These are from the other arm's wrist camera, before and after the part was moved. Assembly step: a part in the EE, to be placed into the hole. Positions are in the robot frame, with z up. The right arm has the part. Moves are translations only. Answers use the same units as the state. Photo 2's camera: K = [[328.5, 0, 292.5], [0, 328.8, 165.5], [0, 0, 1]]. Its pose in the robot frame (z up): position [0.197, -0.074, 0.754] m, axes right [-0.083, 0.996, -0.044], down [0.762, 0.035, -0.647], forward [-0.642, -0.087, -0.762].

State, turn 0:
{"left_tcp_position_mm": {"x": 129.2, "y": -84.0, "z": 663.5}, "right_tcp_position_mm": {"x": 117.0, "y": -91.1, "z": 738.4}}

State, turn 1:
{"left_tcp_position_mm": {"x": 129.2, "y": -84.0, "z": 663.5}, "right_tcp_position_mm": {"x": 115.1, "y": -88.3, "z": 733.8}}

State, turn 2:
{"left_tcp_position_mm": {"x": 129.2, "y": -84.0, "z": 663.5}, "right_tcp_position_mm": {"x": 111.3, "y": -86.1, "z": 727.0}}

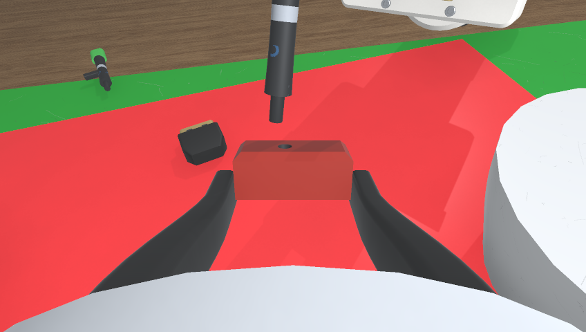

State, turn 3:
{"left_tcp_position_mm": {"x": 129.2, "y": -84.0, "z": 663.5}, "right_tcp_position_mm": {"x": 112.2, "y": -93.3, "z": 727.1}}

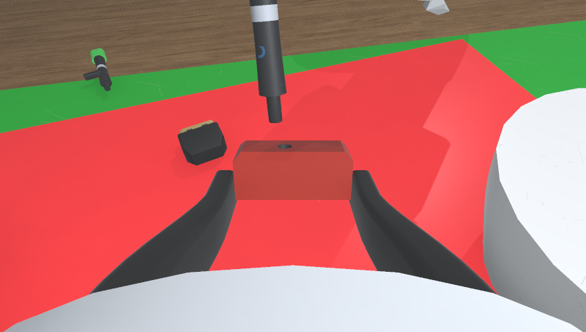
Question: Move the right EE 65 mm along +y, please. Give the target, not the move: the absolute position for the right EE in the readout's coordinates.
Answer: {"x": 112.2, "y": -28.3, "z": 727.1}
